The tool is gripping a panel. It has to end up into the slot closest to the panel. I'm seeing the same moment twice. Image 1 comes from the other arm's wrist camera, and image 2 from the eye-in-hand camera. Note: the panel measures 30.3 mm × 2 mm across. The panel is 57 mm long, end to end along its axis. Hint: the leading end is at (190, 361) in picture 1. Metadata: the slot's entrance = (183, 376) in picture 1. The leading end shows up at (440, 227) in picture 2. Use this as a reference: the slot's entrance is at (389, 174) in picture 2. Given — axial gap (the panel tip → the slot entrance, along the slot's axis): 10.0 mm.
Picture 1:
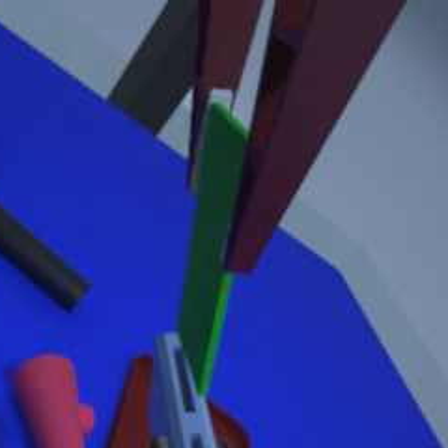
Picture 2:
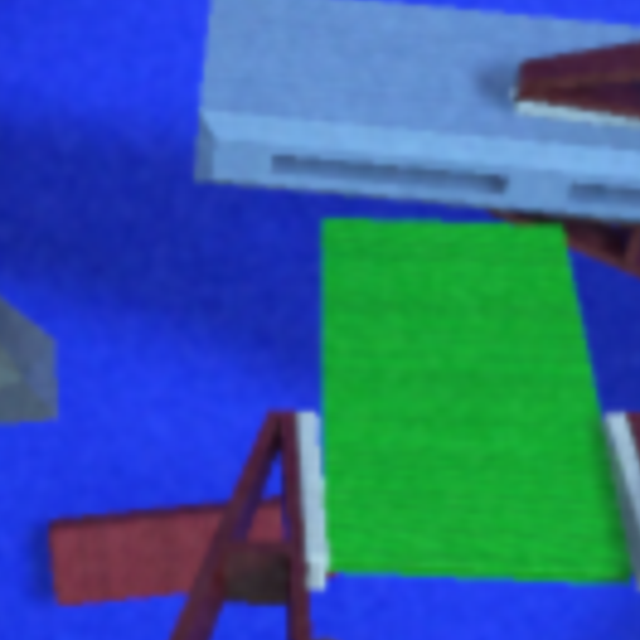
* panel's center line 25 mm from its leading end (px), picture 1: (206, 274)
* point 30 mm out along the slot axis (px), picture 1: (197, 281)
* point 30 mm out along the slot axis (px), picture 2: (397, 326)
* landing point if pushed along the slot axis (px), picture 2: (436, 180)
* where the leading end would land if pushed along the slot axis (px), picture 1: (185, 390)
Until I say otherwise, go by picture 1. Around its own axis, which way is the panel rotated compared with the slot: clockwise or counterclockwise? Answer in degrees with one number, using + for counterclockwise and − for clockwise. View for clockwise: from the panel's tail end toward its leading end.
+4
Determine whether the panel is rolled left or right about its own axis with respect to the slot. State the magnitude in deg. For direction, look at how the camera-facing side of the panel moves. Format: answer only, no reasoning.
4 degrees right
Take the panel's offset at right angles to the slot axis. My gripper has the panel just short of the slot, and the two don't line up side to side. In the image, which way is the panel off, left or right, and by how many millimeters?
Right, 1 mm
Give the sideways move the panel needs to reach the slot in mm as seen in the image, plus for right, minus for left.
-1 mm
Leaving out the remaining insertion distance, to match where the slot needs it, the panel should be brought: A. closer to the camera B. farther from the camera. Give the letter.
B
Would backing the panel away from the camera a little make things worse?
No
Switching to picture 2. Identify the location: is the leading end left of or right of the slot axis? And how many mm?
6 mm right
